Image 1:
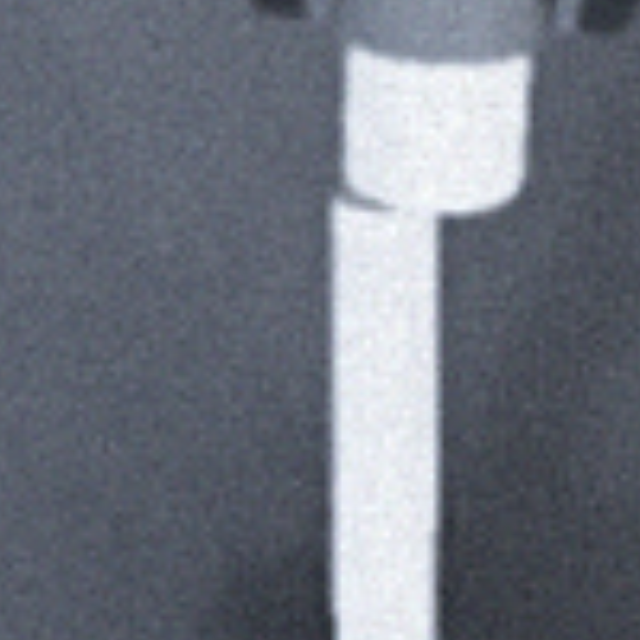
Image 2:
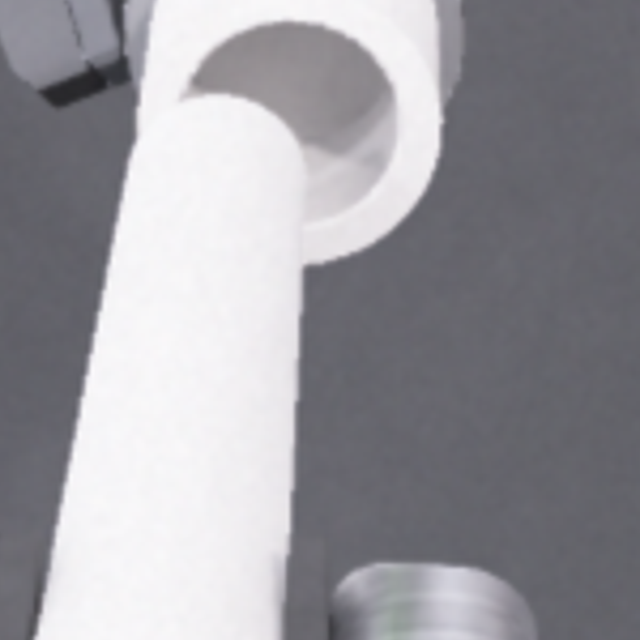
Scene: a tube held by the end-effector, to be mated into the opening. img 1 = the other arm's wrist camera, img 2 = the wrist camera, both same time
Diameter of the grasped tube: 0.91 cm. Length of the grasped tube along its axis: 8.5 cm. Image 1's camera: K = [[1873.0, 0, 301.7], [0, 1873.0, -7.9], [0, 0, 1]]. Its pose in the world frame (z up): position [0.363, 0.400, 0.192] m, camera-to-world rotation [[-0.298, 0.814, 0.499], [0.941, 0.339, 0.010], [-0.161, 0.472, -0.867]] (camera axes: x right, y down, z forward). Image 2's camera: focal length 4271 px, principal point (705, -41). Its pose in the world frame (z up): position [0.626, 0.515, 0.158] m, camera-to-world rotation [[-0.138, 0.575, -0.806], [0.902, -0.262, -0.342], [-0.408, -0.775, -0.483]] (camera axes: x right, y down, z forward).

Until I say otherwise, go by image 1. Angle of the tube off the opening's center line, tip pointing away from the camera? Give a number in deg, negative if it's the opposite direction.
+6
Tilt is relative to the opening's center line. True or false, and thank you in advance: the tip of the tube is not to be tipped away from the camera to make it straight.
True
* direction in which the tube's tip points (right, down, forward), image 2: [-0.08, -0.22, 0.97]
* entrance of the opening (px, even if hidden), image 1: (432, 173)
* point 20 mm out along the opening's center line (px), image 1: (421, 371)
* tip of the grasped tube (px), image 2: (217, 181)
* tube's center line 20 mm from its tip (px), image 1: (384, 401)
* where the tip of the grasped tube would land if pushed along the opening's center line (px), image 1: (385, 168)
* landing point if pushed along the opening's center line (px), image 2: (219, 162)
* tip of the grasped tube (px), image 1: (384, 195)
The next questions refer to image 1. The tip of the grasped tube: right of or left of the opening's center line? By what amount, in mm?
4.2 mm left
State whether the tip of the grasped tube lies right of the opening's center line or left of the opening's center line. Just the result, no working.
left
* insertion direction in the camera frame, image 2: [-0.07, -0.33, 0.94]
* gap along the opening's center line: 2.6 mm
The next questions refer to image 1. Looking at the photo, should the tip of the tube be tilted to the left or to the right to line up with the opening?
To the right.
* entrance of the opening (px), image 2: (290, 126)
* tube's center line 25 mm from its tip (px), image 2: (199, 332)
